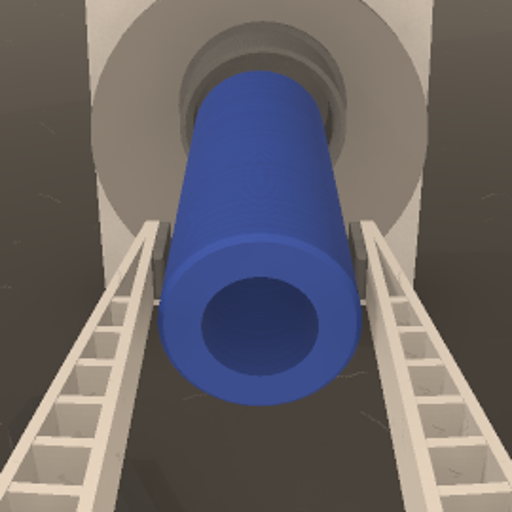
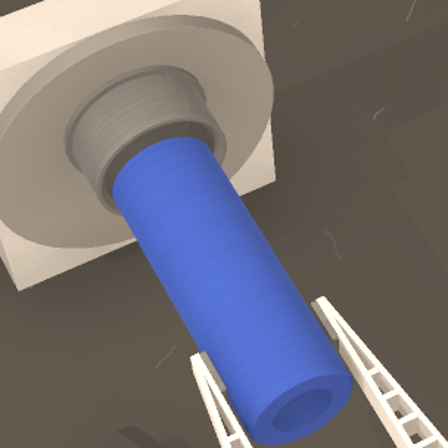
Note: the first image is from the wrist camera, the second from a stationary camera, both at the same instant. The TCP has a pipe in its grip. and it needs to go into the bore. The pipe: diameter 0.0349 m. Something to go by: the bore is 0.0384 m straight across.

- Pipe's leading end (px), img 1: [259, 132]
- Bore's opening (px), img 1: [263, 127]
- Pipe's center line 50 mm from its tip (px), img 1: [259, 210]
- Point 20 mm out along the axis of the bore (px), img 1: [263, 154]
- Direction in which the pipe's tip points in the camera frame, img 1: [0.00, -0.36, 0.93]
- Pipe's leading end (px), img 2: [163, 176]
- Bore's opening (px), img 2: [163, 168]
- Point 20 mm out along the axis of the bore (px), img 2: [189, 213]
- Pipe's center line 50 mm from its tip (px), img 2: [231, 290]
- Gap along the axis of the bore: 2.2 mm
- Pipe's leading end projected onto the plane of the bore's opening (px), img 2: [160, 171]
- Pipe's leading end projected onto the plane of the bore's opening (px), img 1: [259, 130]
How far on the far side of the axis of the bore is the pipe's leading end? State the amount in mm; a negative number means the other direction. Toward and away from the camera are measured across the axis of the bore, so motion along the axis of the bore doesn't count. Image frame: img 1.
+0.6
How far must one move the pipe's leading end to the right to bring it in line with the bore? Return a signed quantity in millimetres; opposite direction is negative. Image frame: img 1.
+1.1
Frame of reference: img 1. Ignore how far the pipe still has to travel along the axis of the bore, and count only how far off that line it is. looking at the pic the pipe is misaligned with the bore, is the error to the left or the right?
to the left
